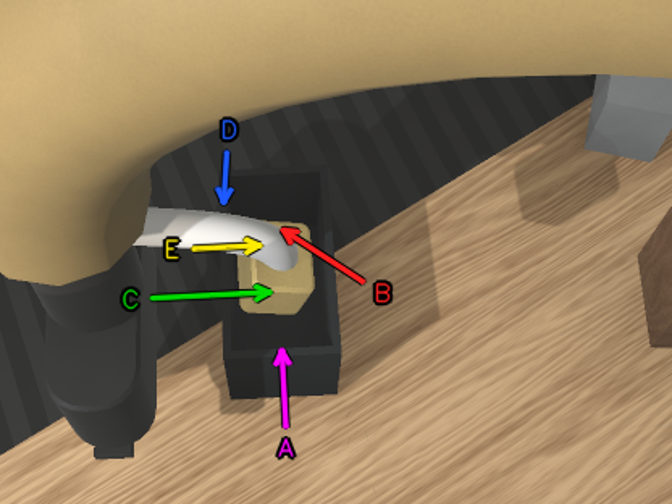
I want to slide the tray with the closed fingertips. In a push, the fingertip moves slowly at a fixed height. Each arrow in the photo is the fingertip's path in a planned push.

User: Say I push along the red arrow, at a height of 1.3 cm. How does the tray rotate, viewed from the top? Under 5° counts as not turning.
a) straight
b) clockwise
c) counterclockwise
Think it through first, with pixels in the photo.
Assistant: The push goes from (362, 281) to (283, 230).
In the photo, it goes mostly left.
The center of mass is at (278, 287). Projected to the push's height, it's at (278, 297).
The push's line passes above the center of mass.
Pushing left, above the center of mass, turns it counterclockwise.
Answer: c
